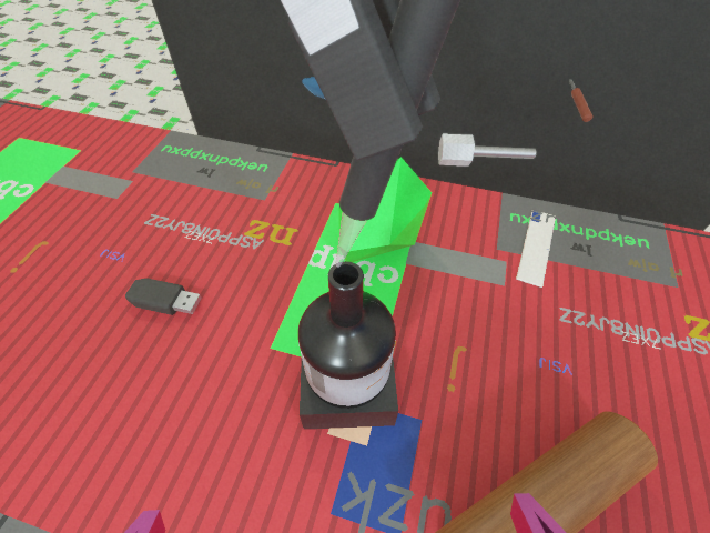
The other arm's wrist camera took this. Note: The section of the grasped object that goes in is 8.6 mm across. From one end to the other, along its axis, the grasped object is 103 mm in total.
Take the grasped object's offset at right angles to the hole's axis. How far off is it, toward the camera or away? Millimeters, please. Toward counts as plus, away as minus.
-1.3 mm
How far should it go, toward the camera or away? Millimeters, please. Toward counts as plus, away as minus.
+1.3 mm
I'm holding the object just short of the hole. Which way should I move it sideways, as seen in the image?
Right.
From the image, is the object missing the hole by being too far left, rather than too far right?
Yes
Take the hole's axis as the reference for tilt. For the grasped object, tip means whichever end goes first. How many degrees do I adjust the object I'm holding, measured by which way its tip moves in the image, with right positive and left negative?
15°
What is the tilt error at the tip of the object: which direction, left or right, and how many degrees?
Left, 15°
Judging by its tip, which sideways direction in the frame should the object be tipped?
Right
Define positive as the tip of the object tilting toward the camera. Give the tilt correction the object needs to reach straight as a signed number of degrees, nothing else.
-5
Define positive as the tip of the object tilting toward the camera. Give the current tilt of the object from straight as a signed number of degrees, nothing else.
5
